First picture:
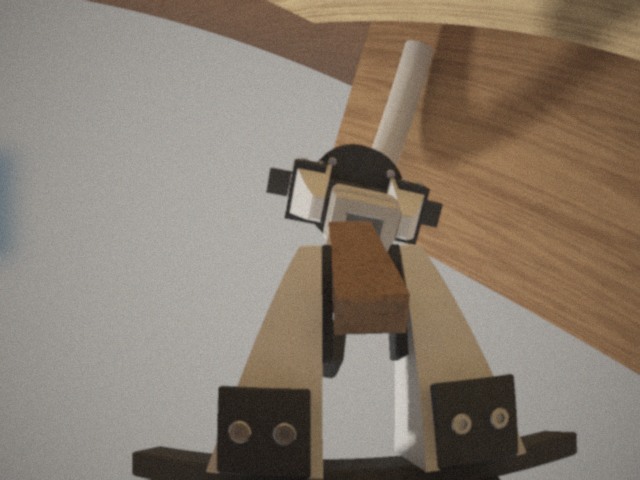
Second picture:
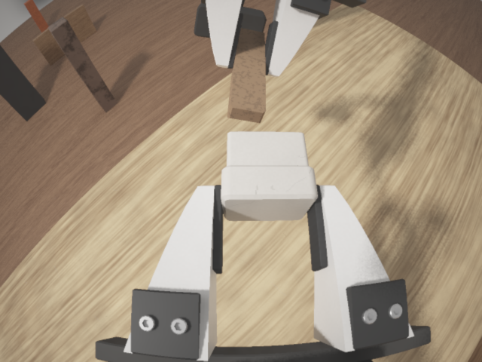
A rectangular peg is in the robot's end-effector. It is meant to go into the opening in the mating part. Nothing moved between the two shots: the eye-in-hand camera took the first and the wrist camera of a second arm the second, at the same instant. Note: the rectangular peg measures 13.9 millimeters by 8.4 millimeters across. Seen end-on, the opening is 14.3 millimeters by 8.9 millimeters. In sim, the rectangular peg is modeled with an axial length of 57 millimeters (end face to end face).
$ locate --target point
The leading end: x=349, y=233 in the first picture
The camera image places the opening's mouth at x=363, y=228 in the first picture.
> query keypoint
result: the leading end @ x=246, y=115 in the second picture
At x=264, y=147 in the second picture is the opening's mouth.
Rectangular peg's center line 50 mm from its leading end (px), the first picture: x=368, y=300
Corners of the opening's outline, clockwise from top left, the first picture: x=347, y=213, x=384, y=220, x=378, y=242, x=342, y=235
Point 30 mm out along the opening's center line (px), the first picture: x=369, y=253
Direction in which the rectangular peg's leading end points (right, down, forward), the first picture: [0.00, -0.29, 0.96]
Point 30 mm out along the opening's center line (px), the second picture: x=260, y=88
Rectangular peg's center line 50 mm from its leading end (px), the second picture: x=249, y=42
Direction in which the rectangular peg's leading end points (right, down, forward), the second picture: [-0.05, 0.90, -0.43]
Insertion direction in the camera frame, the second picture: [0.01, 0.90, -0.43]
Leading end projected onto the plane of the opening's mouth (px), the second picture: x=246, y=149
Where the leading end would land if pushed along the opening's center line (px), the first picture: x=348, y=222
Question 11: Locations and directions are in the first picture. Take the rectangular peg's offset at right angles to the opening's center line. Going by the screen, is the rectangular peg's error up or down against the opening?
The error is up on the screen.
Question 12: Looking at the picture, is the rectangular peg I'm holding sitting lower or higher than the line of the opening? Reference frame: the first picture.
higher
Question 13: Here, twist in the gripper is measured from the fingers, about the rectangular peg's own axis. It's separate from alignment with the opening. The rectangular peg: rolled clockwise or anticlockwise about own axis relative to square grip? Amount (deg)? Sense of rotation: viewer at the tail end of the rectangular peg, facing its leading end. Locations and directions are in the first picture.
0 deg
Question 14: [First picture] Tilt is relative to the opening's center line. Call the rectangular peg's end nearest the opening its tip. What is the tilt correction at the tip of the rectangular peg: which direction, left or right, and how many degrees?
Right, 3°
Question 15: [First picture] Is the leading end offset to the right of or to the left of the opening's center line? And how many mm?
Left, 5.8 mm
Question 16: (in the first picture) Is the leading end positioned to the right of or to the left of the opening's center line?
Left
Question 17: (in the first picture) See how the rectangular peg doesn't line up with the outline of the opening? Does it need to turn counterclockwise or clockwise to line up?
clockwise
